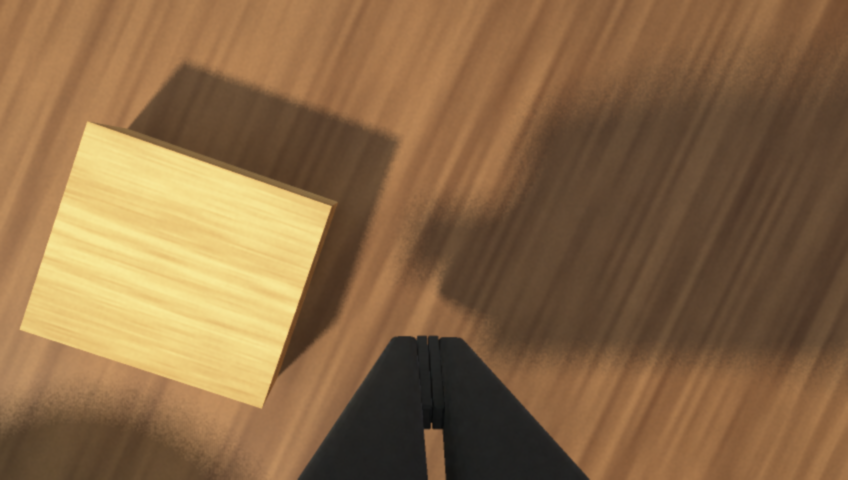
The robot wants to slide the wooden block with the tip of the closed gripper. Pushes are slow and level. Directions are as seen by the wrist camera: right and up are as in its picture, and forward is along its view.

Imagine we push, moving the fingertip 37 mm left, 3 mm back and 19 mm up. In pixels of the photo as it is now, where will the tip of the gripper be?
(232, 249)

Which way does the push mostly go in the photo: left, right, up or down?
left

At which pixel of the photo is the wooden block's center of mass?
(190, 261)

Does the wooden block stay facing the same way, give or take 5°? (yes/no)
no

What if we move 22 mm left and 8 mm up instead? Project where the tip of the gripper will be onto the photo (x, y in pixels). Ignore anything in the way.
(313, 304)
